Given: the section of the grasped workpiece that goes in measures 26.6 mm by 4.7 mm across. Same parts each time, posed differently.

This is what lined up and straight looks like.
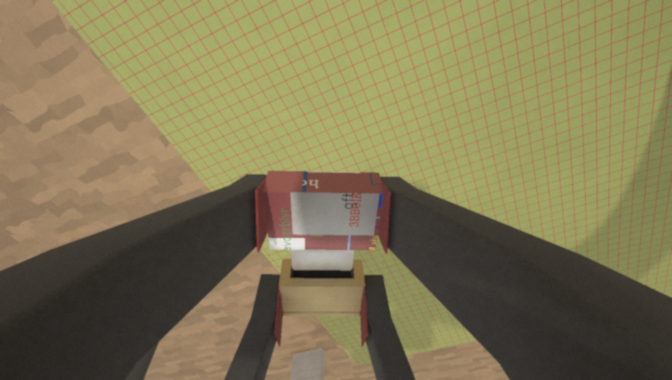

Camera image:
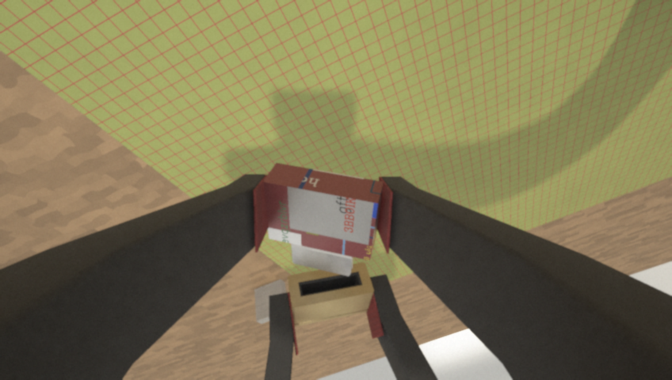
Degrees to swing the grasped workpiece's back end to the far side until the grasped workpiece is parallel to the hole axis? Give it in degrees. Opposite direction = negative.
-11

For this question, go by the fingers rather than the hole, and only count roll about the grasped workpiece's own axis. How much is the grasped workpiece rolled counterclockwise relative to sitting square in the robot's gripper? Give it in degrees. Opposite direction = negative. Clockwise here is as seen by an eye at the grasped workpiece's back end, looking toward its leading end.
-16

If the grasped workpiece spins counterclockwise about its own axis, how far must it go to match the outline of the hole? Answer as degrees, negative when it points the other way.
28

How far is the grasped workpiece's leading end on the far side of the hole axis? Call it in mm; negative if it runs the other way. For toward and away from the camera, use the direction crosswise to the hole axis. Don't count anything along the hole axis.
3.6

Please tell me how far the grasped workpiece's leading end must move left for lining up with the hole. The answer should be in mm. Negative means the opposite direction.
-4.4

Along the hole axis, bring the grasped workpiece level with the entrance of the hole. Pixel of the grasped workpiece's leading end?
(321,275)

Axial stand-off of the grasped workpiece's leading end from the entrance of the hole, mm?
9.3 mm

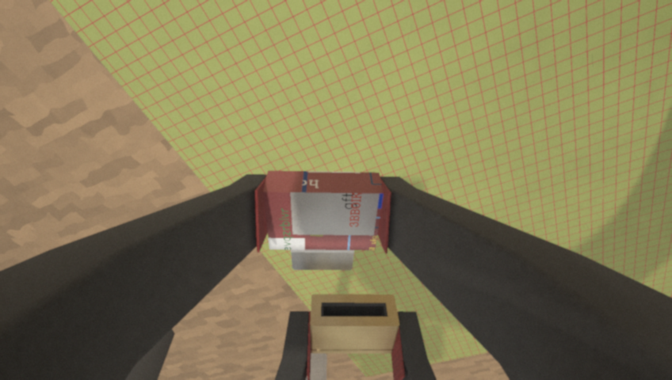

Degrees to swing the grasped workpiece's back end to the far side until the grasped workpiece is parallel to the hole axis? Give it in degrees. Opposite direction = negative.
0

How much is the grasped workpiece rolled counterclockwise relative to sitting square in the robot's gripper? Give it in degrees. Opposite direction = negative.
0

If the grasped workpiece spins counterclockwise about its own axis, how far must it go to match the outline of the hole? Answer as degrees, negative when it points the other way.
0

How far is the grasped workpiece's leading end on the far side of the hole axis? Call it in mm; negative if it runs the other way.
13.3

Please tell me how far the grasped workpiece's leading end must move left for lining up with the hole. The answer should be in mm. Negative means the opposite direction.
-15.2

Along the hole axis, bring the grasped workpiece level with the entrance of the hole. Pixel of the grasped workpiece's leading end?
(322,282)

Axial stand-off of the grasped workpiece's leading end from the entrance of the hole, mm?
11.8 mm

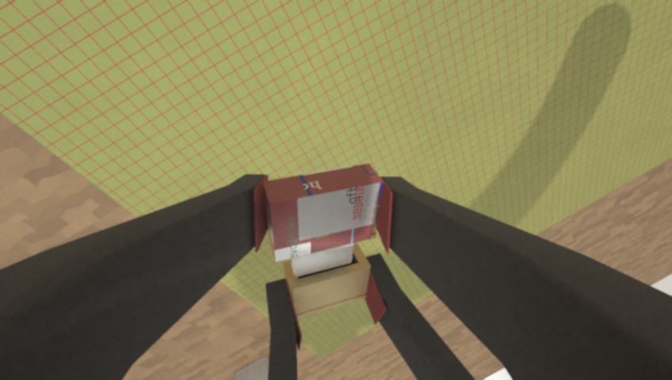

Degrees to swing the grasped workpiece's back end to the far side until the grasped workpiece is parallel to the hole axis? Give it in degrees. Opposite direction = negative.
0

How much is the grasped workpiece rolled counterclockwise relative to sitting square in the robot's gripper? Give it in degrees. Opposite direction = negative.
19

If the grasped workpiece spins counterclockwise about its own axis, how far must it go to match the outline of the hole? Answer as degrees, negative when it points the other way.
1

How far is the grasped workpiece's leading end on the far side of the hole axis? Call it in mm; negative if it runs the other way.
-2.7

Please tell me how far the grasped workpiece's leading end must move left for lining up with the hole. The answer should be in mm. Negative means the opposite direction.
-2.0

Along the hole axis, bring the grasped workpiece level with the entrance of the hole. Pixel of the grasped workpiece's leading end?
(322,269)

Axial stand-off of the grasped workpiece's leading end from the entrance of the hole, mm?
2.4 mm

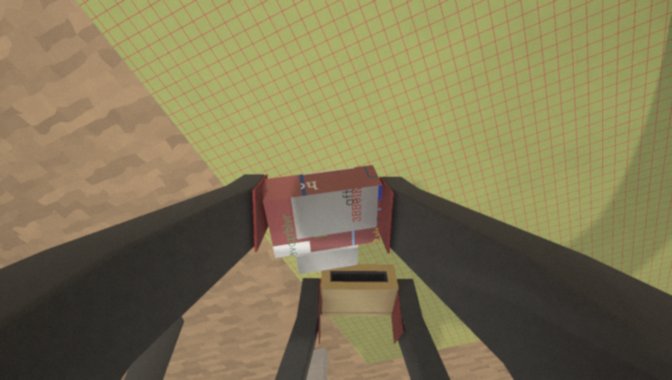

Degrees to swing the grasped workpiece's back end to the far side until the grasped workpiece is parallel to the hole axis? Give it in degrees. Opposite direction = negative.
1

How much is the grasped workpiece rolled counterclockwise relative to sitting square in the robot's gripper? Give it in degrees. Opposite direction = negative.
9

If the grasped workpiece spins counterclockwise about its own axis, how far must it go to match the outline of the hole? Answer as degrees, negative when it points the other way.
-9

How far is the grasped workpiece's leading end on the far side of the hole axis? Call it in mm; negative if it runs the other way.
-10.3

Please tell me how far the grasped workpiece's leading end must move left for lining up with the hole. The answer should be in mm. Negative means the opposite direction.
-15.1

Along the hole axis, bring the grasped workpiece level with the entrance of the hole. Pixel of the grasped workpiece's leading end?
(327,290)

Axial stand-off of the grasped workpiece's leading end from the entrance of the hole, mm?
18.5 mm

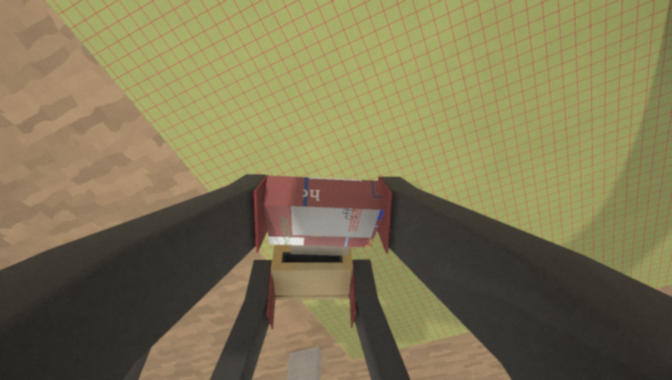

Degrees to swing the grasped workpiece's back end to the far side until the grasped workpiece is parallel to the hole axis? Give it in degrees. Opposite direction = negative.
16

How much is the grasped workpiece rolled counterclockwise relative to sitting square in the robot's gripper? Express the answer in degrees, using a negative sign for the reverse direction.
0

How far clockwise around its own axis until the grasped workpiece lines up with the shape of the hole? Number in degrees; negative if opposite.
-1

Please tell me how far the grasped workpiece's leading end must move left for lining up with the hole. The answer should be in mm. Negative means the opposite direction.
3.3

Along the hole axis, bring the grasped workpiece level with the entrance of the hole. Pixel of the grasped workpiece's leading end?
(319,257)

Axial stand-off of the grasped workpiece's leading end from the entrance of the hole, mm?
4.7 mm

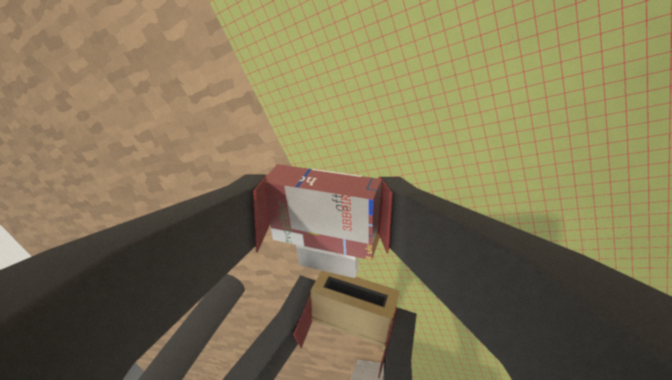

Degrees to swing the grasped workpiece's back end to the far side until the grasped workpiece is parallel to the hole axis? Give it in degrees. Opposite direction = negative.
-2

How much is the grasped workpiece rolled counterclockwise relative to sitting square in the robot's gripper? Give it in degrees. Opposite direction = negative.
-20

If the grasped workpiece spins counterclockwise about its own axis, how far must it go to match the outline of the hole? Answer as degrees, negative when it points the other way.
-2

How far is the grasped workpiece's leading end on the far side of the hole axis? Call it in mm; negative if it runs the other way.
3.5

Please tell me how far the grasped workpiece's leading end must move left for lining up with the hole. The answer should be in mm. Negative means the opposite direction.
-12.8

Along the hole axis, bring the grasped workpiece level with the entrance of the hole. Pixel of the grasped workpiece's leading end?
(328,282)

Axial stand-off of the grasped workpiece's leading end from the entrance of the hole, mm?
10.3 mm

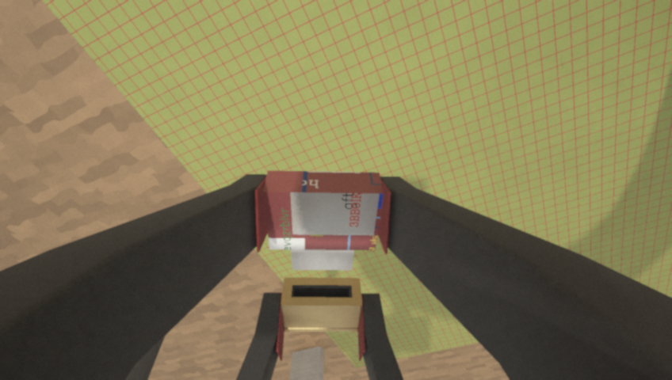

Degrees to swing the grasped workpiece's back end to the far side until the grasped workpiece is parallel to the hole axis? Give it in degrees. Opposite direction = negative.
0

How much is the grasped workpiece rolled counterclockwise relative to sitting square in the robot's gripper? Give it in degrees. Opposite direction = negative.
0

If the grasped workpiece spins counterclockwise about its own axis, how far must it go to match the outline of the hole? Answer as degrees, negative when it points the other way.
0

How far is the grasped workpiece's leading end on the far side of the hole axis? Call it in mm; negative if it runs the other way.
-0.1

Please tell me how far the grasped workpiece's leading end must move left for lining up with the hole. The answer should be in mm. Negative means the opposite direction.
0.0

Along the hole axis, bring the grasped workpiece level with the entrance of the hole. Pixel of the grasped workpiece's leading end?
(321,291)

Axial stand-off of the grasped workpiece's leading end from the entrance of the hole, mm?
18.7 mm
